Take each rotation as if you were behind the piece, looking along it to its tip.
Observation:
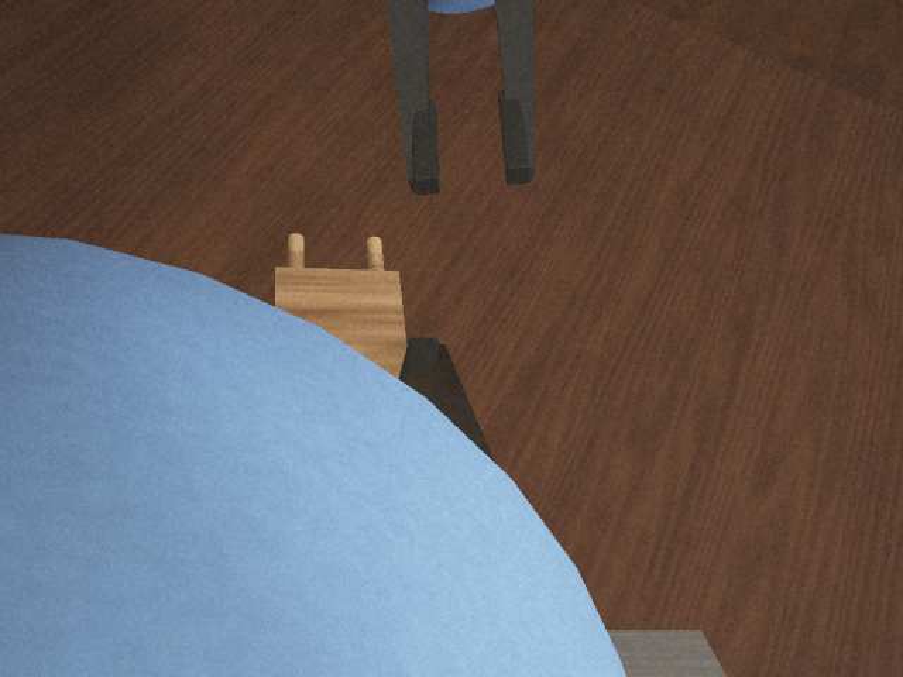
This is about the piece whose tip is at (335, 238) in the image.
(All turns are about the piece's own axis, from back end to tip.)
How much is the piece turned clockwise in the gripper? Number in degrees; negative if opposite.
11

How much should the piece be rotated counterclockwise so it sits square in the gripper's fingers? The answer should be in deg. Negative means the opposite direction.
11
